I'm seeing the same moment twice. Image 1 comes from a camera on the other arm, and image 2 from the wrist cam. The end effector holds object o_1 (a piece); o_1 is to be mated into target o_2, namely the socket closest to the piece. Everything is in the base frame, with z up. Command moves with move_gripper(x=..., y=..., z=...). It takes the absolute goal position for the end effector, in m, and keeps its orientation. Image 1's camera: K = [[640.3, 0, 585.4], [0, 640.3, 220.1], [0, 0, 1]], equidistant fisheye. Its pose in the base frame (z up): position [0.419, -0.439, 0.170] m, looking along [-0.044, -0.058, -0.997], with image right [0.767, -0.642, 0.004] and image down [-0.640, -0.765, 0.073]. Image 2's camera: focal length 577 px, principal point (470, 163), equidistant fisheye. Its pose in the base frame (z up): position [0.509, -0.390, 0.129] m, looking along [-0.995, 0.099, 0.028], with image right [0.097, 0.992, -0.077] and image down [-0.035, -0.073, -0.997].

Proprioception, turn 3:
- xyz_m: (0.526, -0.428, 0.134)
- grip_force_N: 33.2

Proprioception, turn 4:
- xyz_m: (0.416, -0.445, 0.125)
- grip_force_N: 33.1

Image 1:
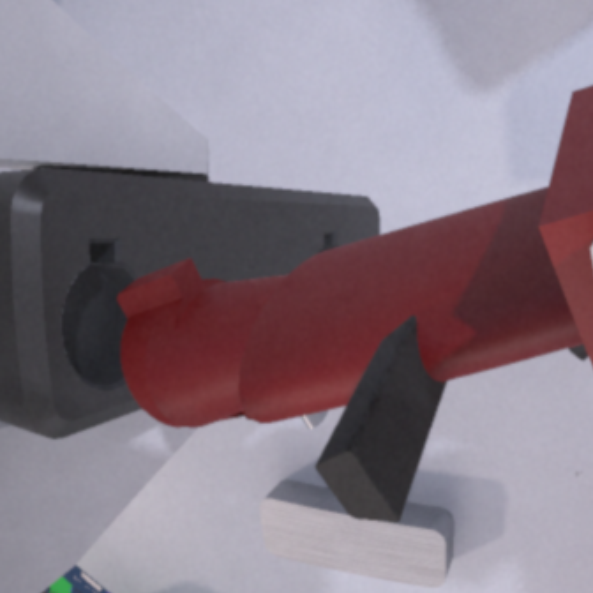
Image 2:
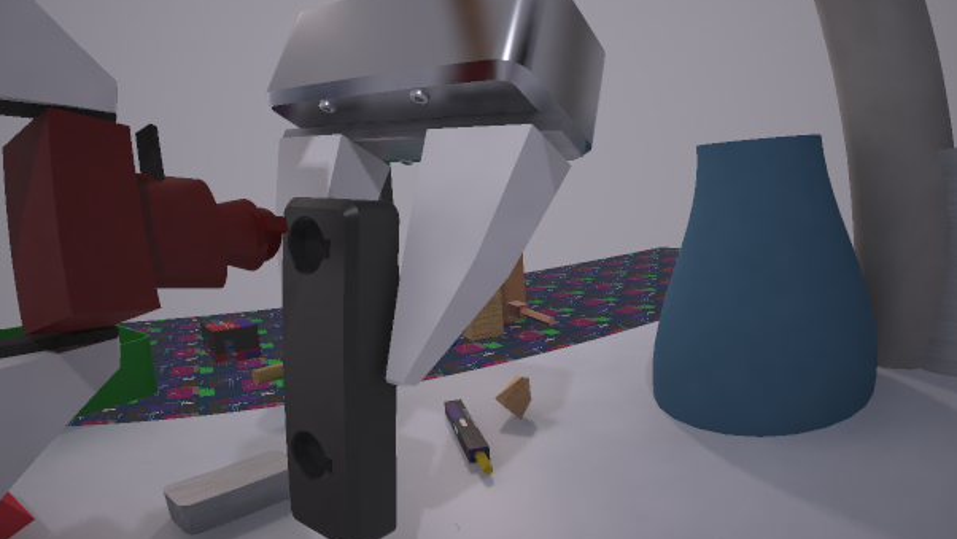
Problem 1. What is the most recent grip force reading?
33.1 N
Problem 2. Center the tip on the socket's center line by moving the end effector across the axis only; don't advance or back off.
move_gripper(x=0.418, y=-0.443, z=0.122)
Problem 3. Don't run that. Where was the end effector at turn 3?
(0.526, -0.428, 0.134)
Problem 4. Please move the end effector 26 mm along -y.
move_gripper(x=0.416, y=-0.471, z=0.125)
